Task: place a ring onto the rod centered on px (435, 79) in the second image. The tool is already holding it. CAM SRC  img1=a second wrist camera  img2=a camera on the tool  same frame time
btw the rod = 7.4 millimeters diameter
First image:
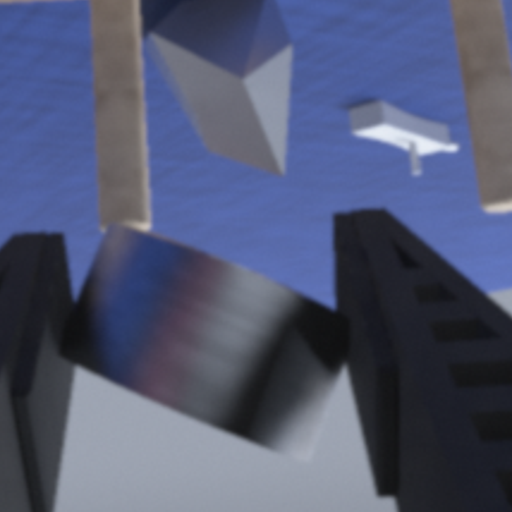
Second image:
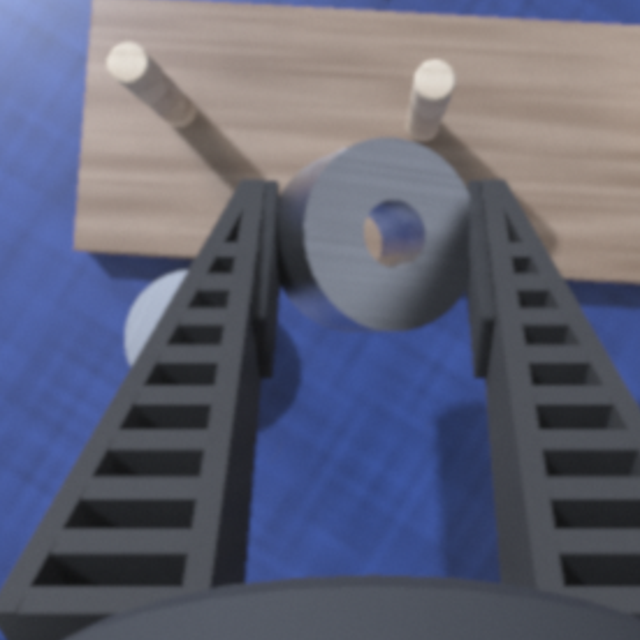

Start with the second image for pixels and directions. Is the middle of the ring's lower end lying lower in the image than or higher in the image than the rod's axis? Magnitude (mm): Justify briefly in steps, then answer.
Leading end at [353, 242], rod at [435, 79]
Gap along the axis ≈ 11.6 mm
Pushed straight on, it lands at [354, 246]
Its miss has a component of 166.3 px down in the image
Scale that way ≈ 5.6 px/mm
Offset = 166.3 / 5.6 = 29.7 mm
So: Lower, 29.7 mm

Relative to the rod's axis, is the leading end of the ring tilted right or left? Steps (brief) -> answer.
Leading end at [353, 242]
10 mm back along its center line: [380, 236]
If it were straight, that would be at [351, 239]
The difference has a component of 28.4 px right
At about 6.45 px/mm, that's 28.4 / 6.45 = 4.4 mm
Its rear end leans asin(4.4 / 10) = 26° that way, so its leading end points left
So: Left

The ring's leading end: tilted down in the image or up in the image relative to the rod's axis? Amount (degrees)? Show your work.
Leading end at [353, 242]
10 mm back along its center line: [380, 236]
If it were straight, that would be at [351, 239]
The difference has a component of 2.8 px up in the image
At about 6.42 px/mm, that's 2.8 / 6.42 = 0.4 mm
Its rear end leans asin(0.4 / 10) = 2° that way, so its leading end points down in the image
So: Down, 2 deg

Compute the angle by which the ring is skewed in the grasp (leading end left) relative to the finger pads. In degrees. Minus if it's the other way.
26

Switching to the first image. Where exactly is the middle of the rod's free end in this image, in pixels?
[125, 230]

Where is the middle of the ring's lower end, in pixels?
[230, 275]

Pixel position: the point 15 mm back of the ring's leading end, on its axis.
[179, 404]

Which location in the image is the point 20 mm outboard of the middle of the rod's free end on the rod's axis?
[132, 374]

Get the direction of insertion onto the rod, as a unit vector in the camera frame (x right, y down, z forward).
[-0.06, -0.96, 0.29]

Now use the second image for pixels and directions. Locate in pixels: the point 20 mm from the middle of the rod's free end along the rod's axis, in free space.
[443, 52]

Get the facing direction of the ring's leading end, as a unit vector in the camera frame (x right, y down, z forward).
[-0.44, 0.09, 0.89]

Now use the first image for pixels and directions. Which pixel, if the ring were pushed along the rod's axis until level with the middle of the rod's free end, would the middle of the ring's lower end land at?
[223, 174]
